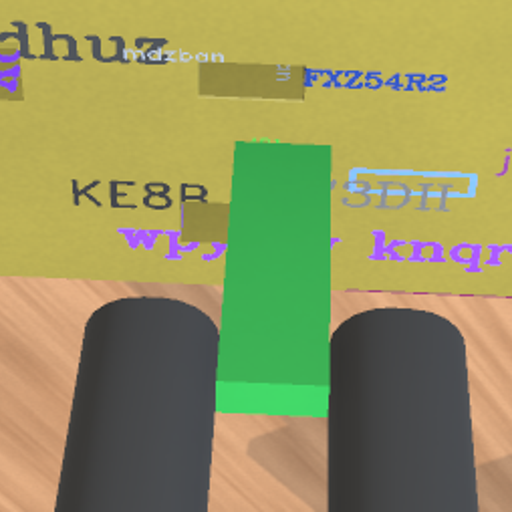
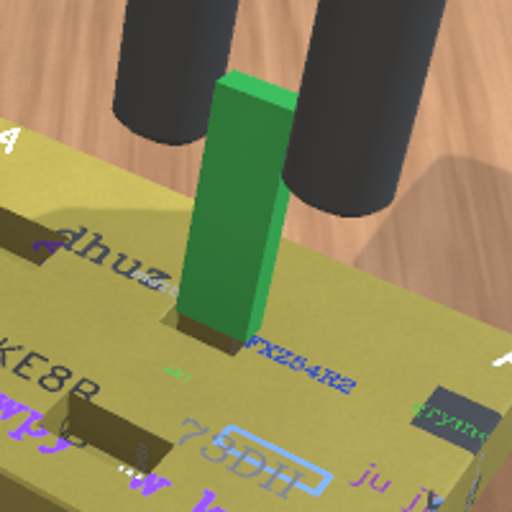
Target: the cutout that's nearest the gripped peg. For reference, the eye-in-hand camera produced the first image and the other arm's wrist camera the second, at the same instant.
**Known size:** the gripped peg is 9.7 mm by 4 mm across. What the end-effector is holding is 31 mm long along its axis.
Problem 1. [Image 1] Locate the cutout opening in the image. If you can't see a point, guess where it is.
(250, 82)
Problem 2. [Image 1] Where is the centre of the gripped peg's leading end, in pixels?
(282, 158)
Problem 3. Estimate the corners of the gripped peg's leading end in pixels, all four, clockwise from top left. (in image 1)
(235, 141), (331, 145), (329, 175), (234, 170)
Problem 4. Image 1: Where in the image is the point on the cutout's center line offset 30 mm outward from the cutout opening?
(235, 325)
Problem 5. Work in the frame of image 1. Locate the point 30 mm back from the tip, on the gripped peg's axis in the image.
(272, 386)
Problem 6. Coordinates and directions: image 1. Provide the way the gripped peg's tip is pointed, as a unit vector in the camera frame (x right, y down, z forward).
[0.03, -0.57, 0.82]
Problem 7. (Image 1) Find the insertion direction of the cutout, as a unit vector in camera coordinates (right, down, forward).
[0.03, -0.68, 0.74]
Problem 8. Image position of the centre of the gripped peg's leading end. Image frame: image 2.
(217, 319)
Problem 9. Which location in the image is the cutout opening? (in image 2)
(205, 326)
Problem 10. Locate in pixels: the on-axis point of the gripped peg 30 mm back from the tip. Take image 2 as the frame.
(261, 101)
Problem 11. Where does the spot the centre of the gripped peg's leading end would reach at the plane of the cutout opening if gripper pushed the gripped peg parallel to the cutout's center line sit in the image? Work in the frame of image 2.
(213, 357)
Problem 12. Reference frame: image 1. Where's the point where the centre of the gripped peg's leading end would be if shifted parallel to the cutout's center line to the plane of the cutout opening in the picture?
(284, 111)
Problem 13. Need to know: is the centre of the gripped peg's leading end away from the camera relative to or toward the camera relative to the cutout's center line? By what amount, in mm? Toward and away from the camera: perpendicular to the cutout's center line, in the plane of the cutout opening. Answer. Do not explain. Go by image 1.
away, 4.2 mm
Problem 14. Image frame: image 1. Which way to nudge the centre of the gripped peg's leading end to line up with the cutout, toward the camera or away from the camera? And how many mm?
toward, 4.2 mm
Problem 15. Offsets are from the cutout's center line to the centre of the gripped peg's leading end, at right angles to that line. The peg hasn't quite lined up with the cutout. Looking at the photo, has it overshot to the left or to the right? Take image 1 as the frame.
It has overshot to the right.
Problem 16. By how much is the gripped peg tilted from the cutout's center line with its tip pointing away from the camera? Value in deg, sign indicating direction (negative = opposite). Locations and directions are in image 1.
8
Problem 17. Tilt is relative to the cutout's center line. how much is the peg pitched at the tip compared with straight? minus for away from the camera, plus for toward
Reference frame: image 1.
-8°
